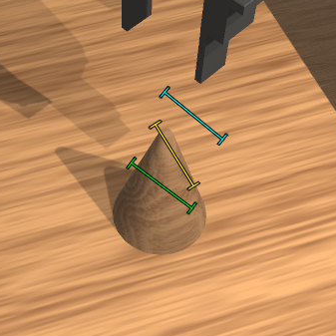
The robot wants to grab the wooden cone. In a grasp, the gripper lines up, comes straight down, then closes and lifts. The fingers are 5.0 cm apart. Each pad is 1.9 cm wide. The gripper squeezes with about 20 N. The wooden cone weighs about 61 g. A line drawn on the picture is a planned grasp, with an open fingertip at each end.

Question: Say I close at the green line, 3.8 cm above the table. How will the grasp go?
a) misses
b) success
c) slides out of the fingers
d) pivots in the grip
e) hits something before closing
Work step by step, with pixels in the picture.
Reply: Open fingertips: (131, 162) and (191, 208)
Way in: clear.
The fingers overlap it by 4.9 cm from their tips.
Width at the pads: 3.7 cm
Once gripped, the pads press on it about 20° from head-on.
Weight: about 61 g
Center of mass: (161, 193), 0.2 cm horizontally from the middle of where it's gripped
The pads can hold that.
Answer: b
